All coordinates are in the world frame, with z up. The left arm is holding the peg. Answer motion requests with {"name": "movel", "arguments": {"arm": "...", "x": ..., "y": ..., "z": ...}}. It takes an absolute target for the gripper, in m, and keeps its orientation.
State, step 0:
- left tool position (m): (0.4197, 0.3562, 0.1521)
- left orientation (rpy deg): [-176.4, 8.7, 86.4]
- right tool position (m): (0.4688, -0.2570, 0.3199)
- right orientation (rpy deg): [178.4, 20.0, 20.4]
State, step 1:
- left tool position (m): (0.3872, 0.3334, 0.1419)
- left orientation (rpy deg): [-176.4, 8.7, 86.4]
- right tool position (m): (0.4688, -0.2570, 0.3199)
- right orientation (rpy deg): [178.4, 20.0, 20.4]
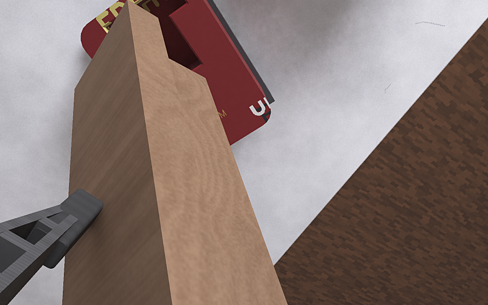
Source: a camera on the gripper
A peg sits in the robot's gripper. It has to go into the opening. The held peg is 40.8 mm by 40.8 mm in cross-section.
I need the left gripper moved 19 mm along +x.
{"name": "movel", "arguments": {"arm": "left", "x": 0.4062, "y": 0.3334, "z": 0.1419}}
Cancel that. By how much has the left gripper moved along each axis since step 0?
(-0.0325, -0.0228, -0.0102)
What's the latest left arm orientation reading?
[-176.4, 8.7, 86.4]
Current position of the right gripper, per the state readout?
(0.4688, -0.2570, 0.3199)
